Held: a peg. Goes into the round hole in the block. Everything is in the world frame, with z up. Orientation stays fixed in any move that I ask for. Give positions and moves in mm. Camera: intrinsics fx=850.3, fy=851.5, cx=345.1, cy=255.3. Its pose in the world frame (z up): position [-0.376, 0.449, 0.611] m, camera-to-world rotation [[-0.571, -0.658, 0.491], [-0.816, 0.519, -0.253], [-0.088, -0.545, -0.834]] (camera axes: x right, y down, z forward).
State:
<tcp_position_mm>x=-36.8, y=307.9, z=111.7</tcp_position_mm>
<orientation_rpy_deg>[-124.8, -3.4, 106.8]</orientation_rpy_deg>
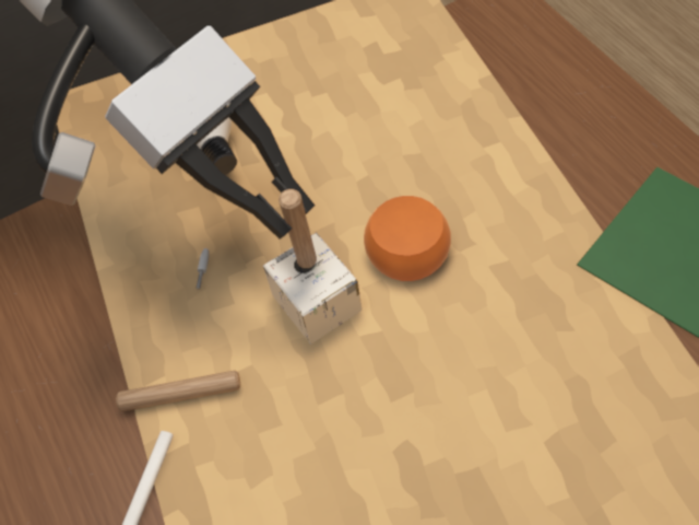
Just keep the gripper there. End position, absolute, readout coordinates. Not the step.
x=-36.8, y=307.9, z=111.7

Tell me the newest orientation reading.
[-124.8, -3.4, 106.8]

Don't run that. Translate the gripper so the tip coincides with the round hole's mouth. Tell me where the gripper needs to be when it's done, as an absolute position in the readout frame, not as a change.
x=-38.1, y=311.8, z=110.9
